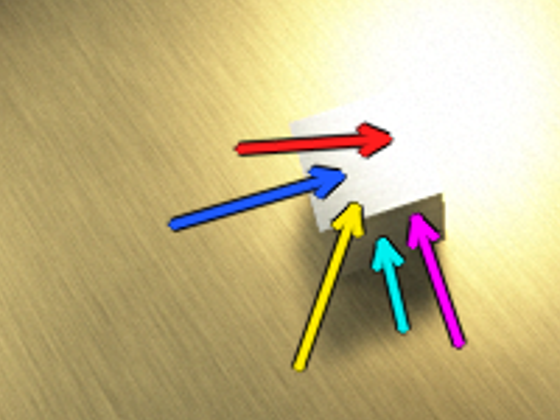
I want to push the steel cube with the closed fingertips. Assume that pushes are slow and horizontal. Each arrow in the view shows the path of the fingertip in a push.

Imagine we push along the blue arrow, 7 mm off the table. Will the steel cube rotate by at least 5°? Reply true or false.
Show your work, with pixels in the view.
The push goes from [173, 224] to [338, 176].
In the view, it goes mostly right.
The center of mass is at [369, 183]. Projected to the push's height, it's at [371, 195].
The push's line passes above the center of mass.
Pushing right, above the center of mass, turns it clockwise.
Answer: true
